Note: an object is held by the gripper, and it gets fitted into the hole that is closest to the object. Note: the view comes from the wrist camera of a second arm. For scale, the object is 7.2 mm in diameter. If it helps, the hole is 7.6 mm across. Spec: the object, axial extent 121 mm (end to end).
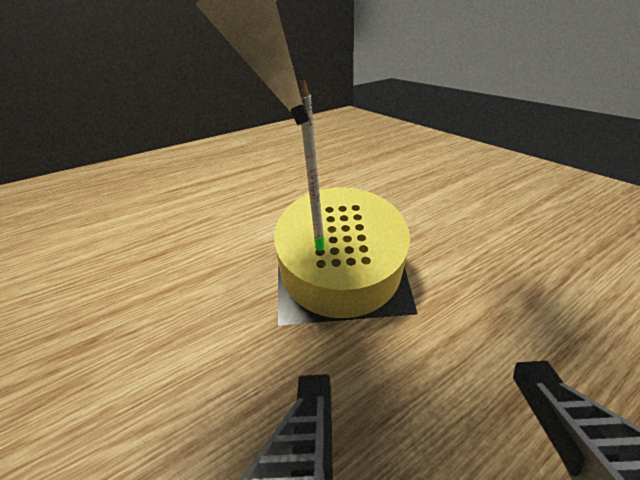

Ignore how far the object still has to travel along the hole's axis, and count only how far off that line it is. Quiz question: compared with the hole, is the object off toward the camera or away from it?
Toward it
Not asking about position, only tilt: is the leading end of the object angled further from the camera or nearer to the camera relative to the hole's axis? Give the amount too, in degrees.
nearer, 12°
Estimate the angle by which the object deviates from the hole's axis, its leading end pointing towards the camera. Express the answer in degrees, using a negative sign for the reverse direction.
12
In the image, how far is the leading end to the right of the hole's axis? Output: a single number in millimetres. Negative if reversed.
0.3
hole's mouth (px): (319, 252)
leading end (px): (320, 248)
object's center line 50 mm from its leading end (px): (314, 189)
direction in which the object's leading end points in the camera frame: [0.08, 0.79, 0.61]
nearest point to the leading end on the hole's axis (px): (319, 244)
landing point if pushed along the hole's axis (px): (320, 255)
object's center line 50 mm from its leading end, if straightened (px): (317, 199)
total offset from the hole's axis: 3.5 mm
